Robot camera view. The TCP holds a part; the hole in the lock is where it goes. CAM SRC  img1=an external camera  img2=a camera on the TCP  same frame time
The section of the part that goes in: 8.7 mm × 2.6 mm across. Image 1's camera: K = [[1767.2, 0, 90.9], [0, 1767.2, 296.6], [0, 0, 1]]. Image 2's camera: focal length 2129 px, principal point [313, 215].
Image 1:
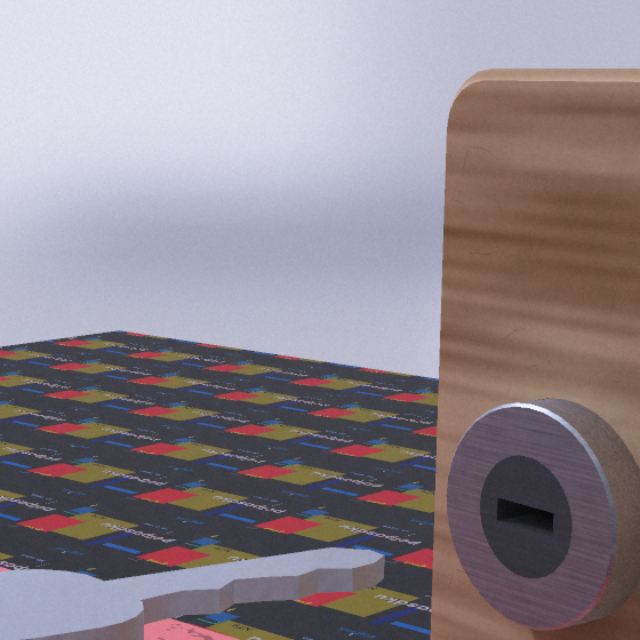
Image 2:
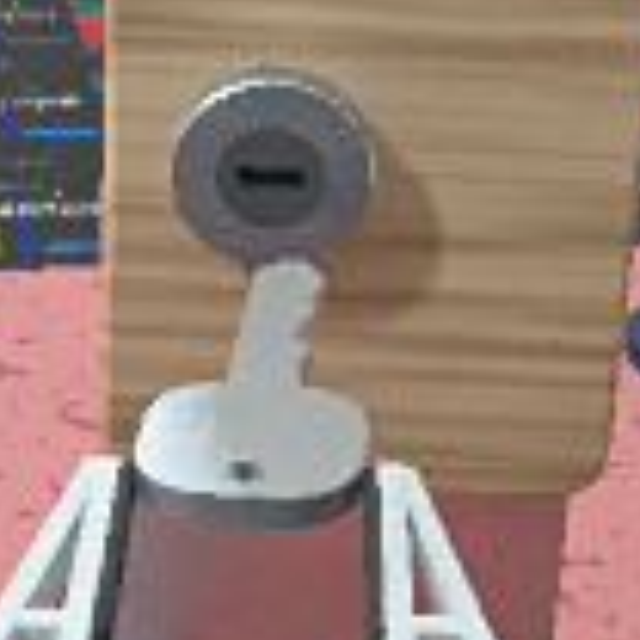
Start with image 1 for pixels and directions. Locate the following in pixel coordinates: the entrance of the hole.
[524, 516]

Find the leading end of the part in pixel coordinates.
[376, 564]

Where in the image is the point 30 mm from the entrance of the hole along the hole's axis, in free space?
[331, 552]

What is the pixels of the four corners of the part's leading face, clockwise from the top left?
[369, 549], [384, 555], [384, 578], [369, 572]

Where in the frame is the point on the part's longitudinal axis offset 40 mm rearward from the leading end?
[50, 614]

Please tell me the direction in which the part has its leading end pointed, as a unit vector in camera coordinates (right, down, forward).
[0.88, -0.05, 0.47]

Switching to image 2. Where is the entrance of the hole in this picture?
[271, 178]

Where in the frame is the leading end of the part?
[294, 271]

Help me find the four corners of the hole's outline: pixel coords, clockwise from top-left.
[238, 166], [305, 169], [305, 189], [237, 186]

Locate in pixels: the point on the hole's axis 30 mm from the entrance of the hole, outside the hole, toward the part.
[265, 274]

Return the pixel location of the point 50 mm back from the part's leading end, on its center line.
[245, 482]

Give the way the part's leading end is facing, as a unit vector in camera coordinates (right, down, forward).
[0.09, -0.39, 0.91]

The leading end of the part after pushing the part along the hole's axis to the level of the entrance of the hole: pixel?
[296, 186]

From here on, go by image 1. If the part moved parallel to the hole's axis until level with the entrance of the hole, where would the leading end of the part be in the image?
[545, 531]

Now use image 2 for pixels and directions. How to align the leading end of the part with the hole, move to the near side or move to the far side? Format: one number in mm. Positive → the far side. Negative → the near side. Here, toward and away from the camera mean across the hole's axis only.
-1.1

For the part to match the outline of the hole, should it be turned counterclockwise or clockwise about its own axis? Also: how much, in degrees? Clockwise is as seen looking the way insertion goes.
Clockwise, 1 deg

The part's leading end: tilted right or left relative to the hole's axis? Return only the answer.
Right

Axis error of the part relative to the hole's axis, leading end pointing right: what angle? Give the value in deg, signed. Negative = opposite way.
+5

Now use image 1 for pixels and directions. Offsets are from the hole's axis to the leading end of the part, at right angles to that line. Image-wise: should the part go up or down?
Up

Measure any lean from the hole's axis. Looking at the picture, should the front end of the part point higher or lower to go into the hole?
higher
